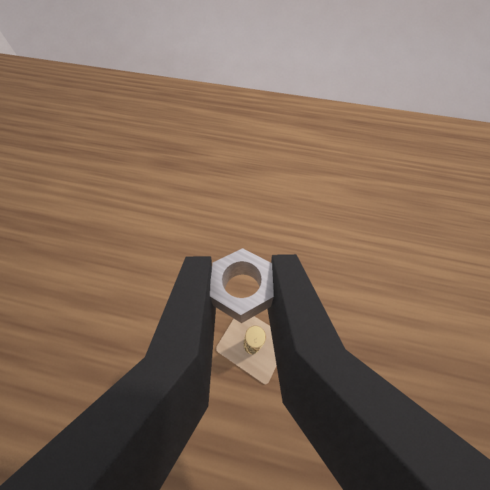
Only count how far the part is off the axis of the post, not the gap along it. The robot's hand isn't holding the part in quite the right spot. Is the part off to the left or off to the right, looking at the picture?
It's off to the left.

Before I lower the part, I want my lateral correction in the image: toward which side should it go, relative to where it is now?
The right.

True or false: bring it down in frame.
True
